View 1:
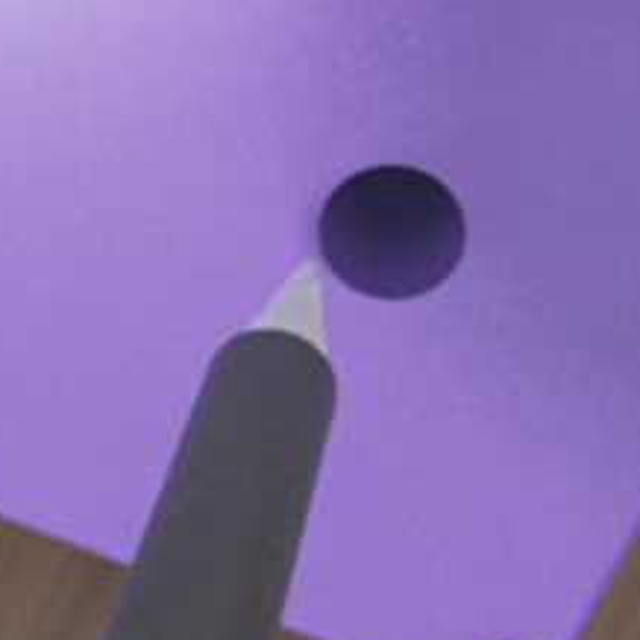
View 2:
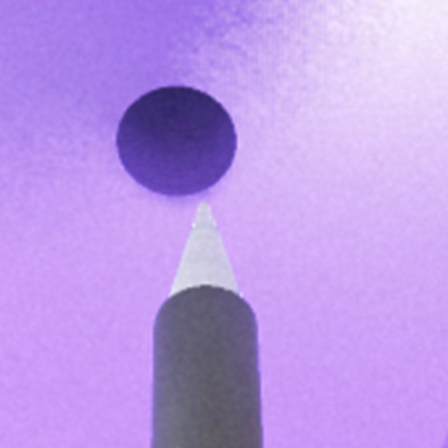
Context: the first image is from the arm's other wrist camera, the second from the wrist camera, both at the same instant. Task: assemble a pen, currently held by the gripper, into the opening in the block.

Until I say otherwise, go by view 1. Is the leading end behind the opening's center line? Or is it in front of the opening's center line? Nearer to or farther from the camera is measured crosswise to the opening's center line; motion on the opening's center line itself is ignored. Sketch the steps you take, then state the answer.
View 1: leading end at (311, 264), opening at (392, 233)
View 2: leading end at (204, 206), opening at (176, 141)
Let g be the gap along the axis, d the offset away from view 1's camera, and s the offset to the right in view 1
s ≈ -6.6 mm
In view 1 it looks 3.1 mm out along the axis: 0.39 g + 0.92 d + 0.04 s = 3.1
In view 2 it looks 6.7 mm out along the axis: 0.42 g - 0.05 d - 0.9 s = 6.7
Solving: g = 2.1 mm, d = 2.8 mm
Final answer: Behind
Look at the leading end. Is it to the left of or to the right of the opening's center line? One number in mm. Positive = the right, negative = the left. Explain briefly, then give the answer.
Leading end at (311, 264), opening at (392, 233)
Gap along the axis ≈ 1.9 mm
Pushed straight in, it lands at (312, 255)
Its miss has a component of 76.9 px to the left
Scale that way ≈ 11.57 px/mm
Offset = 76.9 / 11.57 = 6.6 mm
Final answer: -6.6
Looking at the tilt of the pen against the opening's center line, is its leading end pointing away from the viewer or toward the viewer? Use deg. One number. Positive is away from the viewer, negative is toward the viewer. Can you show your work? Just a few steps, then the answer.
If it were straight, the pen would be seen about 24° from end-on
It's seen about 25° from end-on
Its rear end leans 25 - 24 = 1° away from the viewer, so its leading end points toward the viewer
Final answer: -1
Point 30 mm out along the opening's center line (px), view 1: (382, 394)
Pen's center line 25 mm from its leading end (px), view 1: (267, 400)
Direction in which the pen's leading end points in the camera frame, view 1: [0.14, -0.40, 0.90]
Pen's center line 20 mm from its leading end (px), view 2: (205, 310)
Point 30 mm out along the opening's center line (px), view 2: (171, 279)
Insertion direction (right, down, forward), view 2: [0.00, -0.55, 0.83]
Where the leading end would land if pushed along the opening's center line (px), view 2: (204, 198)
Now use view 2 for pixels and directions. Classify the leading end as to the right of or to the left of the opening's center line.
Right
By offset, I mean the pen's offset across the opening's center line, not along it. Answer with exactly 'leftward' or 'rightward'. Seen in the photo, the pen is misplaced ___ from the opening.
rightward
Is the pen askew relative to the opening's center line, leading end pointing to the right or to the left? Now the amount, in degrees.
1° left
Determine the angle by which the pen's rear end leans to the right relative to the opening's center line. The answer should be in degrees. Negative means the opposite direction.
1
